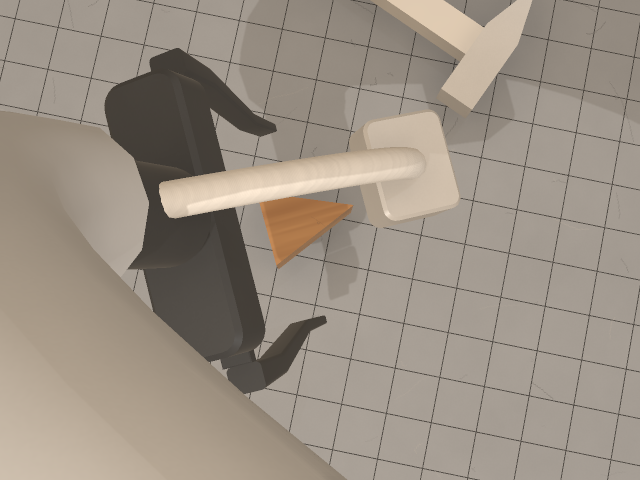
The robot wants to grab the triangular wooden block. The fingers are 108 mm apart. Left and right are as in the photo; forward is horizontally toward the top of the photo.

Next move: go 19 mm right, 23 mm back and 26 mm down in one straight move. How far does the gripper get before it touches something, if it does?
All the way
